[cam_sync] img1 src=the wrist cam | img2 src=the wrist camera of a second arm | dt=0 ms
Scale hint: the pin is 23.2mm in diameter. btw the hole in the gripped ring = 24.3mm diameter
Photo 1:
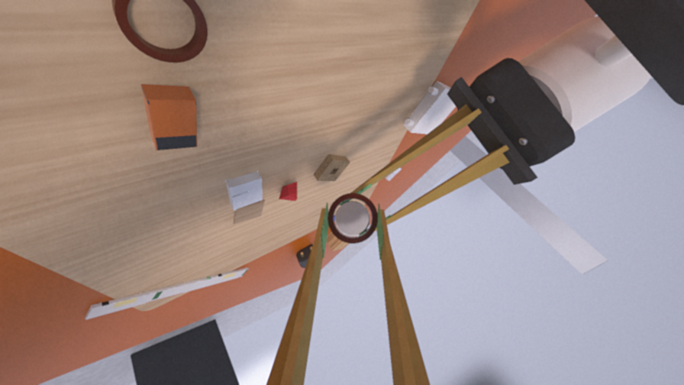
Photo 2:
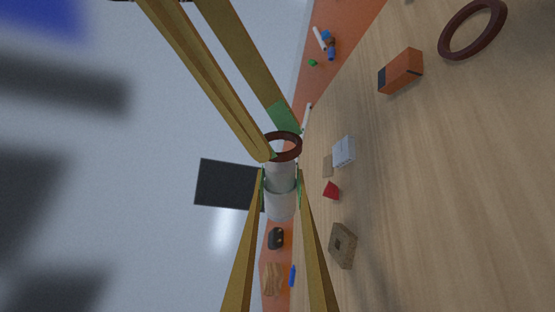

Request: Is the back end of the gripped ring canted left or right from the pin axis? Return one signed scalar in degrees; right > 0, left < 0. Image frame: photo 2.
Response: -2.2

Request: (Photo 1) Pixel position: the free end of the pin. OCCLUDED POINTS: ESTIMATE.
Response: (352, 218)

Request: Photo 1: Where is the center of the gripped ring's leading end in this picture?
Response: (352, 217)

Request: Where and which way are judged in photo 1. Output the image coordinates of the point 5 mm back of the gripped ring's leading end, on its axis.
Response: (352, 218)

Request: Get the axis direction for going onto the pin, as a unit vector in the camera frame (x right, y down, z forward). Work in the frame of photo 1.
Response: [0.03, 0.13, 0.99]

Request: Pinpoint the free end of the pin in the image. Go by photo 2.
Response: (280, 163)

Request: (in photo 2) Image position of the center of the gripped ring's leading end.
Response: (279, 148)

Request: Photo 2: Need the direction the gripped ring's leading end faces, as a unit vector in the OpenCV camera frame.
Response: [0.04, 0.81, 0.59]

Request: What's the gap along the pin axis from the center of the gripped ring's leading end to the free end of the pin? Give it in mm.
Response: 13.5 mm

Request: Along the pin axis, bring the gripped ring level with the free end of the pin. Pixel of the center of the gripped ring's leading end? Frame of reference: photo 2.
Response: (279, 163)

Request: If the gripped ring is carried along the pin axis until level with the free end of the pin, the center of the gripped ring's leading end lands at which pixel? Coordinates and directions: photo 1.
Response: (352, 218)
